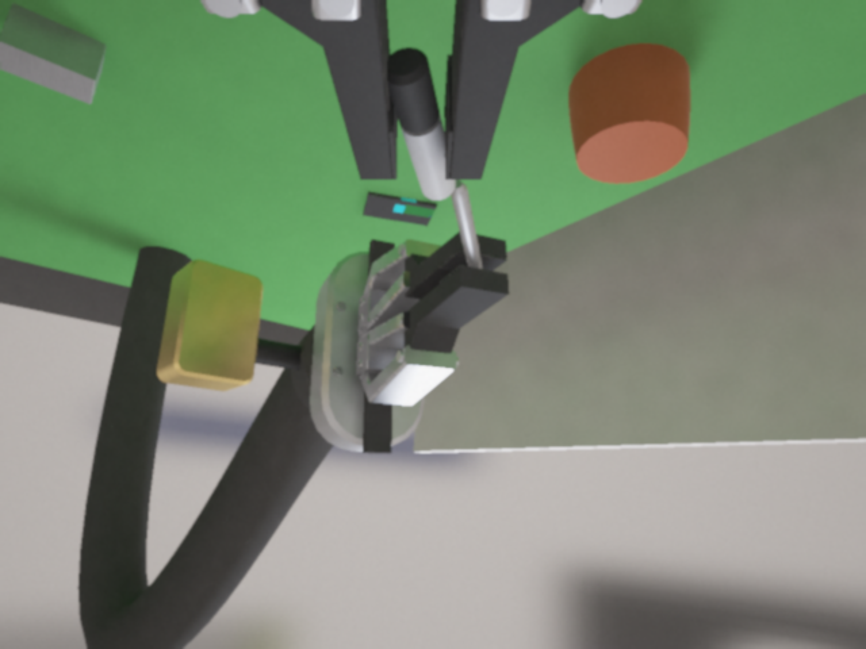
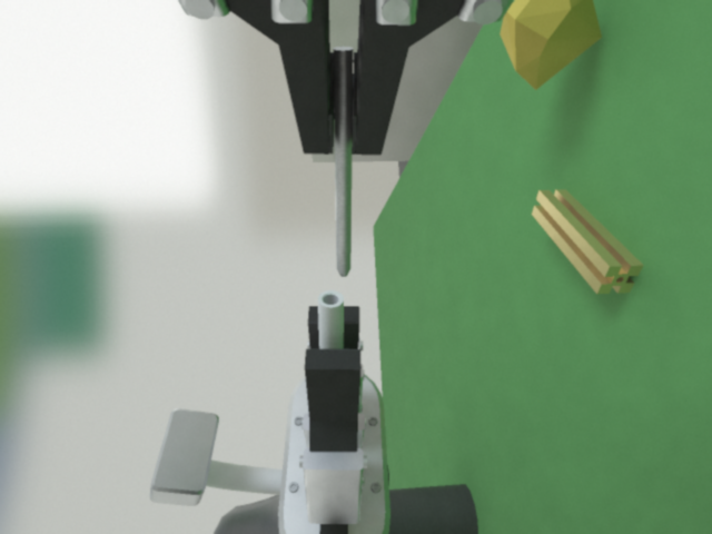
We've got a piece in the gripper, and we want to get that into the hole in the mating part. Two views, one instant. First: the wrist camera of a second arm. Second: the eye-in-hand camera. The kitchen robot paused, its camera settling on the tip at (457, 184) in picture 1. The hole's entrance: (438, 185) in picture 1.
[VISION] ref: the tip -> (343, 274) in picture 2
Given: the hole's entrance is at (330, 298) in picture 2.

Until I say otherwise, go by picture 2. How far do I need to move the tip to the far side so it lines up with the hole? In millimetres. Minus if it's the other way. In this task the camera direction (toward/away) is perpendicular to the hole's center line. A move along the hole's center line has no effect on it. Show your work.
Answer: Picture 2: tip at (343, 274), hole at (330, 298)
Picture 1: tip at (457, 184), hole at (438, 185)
Let g be the gap along the axis, d the offset away from picture 2's camera, and s the offset to the right in picture 2
s ≈ 4.2 mm
In picture 2 it looks 7.7 mm out along the axis: 0.76 g + 0.65 d - 0.01 s = 7.7
In picture 1 it looks 4.8 mm across the axis (right is positive): 0.97 d + 0.24 s = 4.8
Solving: g = 6.8 mm, d = 3.9 mm
=> -3.9
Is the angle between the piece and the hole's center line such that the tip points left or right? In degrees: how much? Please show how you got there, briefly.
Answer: Tip at (343, 274)
50 mm back along its center line: (343, 123)
If it were straight, that would be at (345, 123)
The difference has a component of 2.1 px left
At about 3.81 px/mm, that's 2.1 / 3.81 = 0.6 mm
Its rear end leans asin(0.6 / 50) = 1° that way, so its tip points right
=> Right, 1 degree
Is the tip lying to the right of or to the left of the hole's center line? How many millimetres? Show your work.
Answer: Tip at (343, 274), hole at (330, 298)
Gap along the axis ≈ 6.9 mm
Pushed straight in, it lands at (343, 291)
Its miss has a component of 12.7 px right
Scale that way ≈ 3.0 px/mm
Offset = 12.7 / 3.0 = 4.2 mm
=> Right, 4.2 mm
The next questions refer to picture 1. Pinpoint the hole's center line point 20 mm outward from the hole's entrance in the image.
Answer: (449, 223)
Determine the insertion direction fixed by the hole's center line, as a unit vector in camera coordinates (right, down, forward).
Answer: [-0.18, -0.32, -0.93]
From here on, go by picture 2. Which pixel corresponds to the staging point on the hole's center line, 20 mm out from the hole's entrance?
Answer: (330, 248)
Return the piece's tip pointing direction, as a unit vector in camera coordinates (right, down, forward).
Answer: [0.00, 0.81, 0.59]
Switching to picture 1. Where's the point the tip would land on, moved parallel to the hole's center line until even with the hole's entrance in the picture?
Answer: (454, 168)
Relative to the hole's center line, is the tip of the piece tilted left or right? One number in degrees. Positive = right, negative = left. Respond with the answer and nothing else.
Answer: 0
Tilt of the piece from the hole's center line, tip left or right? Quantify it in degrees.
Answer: 0 degrees
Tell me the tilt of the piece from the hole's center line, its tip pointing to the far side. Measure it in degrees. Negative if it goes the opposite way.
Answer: 1
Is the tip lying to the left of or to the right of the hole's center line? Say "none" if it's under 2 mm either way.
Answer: Right
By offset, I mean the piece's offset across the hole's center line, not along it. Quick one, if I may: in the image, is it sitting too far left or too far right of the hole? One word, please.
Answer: right
